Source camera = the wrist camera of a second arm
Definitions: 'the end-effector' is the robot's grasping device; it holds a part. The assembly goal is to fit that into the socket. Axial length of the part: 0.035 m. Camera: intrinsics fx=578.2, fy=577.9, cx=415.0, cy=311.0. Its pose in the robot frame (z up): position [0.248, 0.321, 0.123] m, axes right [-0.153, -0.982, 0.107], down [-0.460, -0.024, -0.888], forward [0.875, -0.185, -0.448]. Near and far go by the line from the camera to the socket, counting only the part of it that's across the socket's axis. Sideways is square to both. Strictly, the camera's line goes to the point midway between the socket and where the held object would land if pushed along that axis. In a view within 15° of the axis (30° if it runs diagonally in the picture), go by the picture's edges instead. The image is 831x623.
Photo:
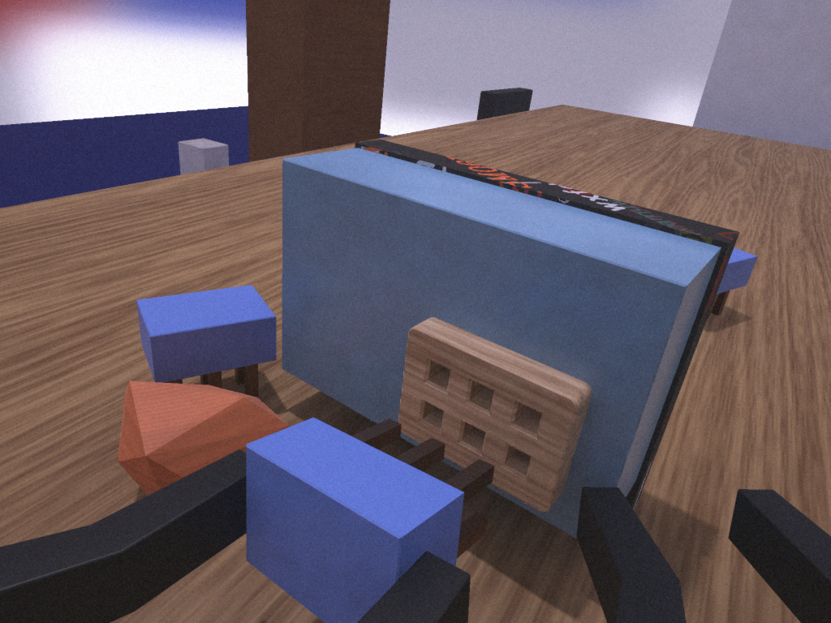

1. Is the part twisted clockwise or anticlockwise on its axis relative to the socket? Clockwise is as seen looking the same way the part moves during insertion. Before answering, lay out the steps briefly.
Across its leading end, its midline runs from [386, 449] to [490, 500]
Matched to the socket, that would run from [387, 442] to [488, 508]
So it's rolled about 8° anticlockwise
Answer: Anticlockwise
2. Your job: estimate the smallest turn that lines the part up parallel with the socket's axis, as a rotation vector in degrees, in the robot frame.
[-5, -5, 4]
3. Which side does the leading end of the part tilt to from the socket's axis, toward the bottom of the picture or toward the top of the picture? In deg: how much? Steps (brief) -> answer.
Leading end at [435, 473]
30 mm back along its center line: [332, 538]
If it were straight, that would be at [338, 561]
The difference has a component of 21.0 px toward the top of the picture
At about 5.86 px/mm, that's 21.0 / 5.86 = 3.6 mm
Its tail end leans asin(3.6 / 30) = 7° that way, so its leading end points toward the bottom of the picture
Answer: Down, 7°
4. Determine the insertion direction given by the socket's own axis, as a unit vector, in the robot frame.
[0.70, -0.71, 0.00]
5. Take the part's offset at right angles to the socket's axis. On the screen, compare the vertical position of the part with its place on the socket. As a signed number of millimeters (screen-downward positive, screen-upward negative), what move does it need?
-3.2 mm
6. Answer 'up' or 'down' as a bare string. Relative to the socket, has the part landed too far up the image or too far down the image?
down
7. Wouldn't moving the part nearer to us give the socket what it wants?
Yes
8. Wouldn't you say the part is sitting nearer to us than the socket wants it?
No
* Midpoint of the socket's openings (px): [475, 418]
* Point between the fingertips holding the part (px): [338, 531]
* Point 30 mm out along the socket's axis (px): [397, 485]
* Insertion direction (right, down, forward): [0.59, -0.30, 0.74]
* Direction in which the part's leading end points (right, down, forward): [0.62, -0.16, 0.76]
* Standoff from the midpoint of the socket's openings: 18.0 mm
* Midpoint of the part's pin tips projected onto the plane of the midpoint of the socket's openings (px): [478, 434]
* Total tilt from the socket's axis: 8°
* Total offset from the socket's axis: 4.3 mm
